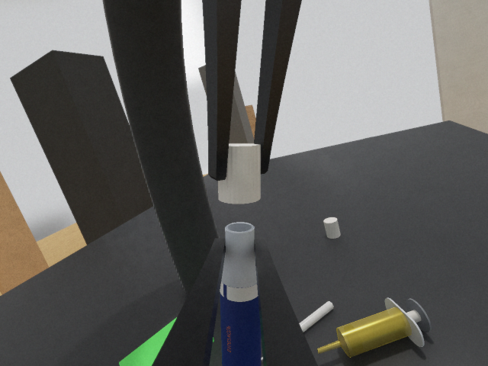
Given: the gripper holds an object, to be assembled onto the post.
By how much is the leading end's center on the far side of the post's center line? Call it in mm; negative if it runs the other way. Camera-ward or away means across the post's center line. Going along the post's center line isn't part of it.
0.0

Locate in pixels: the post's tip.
[239, 227]

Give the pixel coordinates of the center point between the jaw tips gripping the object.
[239, 175]

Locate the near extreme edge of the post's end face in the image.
[239, 232]

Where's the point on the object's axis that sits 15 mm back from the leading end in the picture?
[238, 170]

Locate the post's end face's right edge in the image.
[254, 226]

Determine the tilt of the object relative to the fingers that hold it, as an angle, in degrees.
9

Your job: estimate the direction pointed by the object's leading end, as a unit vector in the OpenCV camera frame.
[0.01, 0.98, 0.20]

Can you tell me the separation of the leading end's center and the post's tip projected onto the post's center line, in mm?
16.2

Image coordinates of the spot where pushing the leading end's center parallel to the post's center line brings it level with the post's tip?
[239, 227]

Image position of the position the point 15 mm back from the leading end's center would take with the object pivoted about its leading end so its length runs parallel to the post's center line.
[238, 170]

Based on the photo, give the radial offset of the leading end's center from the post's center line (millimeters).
0.0
